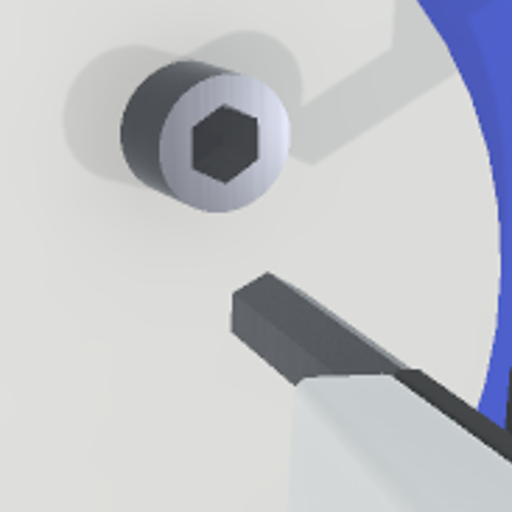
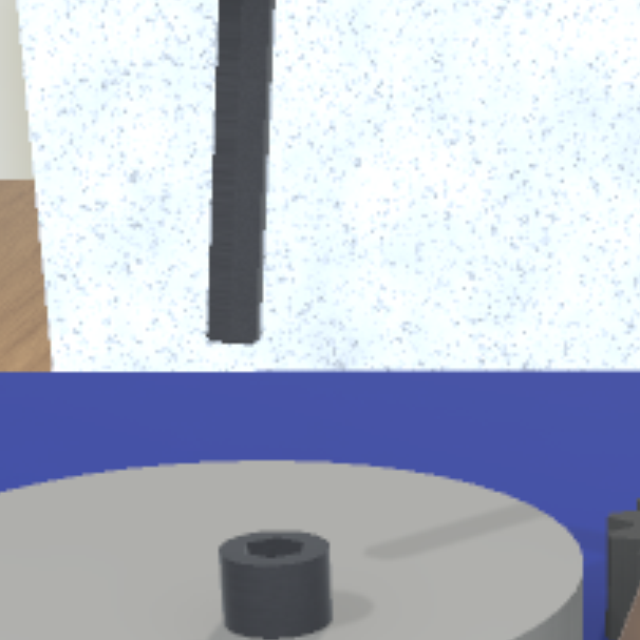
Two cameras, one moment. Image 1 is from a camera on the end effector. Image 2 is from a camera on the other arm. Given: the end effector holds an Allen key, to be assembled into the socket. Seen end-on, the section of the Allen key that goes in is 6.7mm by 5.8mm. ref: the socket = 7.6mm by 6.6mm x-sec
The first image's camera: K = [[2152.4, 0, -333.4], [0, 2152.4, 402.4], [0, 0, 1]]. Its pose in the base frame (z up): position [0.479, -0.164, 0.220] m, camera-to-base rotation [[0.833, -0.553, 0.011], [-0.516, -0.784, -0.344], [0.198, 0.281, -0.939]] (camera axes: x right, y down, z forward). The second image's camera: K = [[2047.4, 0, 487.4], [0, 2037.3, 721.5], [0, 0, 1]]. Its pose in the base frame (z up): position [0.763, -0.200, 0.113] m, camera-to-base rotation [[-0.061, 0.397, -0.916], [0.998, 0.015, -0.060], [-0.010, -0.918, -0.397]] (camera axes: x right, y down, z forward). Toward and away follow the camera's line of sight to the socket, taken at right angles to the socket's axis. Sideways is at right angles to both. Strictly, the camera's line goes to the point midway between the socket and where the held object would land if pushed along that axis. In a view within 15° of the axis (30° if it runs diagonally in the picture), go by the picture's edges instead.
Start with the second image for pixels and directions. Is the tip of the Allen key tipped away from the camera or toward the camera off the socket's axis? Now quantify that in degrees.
toward, 6°

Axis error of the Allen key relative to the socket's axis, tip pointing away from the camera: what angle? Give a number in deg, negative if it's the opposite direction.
-6

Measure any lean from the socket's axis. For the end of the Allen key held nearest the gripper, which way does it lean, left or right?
right

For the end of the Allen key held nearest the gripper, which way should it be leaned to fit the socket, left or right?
left

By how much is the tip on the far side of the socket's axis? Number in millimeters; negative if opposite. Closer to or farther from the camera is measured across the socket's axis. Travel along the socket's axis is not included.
11

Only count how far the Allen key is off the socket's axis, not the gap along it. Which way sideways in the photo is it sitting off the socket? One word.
left

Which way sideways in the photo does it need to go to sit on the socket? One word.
right

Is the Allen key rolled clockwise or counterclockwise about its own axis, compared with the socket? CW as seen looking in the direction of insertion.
clockwise
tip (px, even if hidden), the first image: (264, 309)
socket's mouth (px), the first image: (225, 143)
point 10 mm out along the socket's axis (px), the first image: (275, 163)
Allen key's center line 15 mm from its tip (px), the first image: (326, 357)
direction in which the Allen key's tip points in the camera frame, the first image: [-0.05, -0.29, 0.96]
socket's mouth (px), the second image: (274, 547)
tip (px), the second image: (233, 341)
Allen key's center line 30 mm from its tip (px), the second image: (244, 75)
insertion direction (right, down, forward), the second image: [0.01, 0.92, 0.40]
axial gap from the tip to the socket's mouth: 22 mm
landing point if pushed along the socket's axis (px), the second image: (244, 519)
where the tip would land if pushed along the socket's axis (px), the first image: (156, 253)

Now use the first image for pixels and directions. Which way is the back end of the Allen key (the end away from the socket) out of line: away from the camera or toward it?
Toward it

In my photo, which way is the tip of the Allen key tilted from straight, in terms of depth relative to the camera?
Away from the camera
